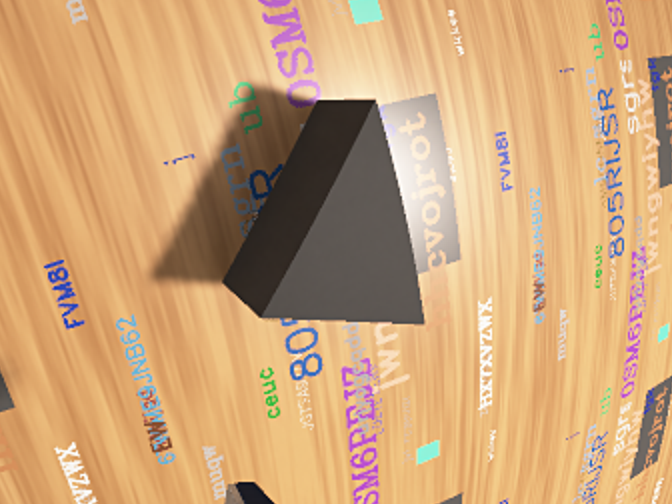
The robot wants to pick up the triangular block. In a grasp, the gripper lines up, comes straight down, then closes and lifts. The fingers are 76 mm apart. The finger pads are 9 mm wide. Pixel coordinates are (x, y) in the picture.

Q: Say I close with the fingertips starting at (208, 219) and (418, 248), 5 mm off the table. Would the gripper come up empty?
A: No
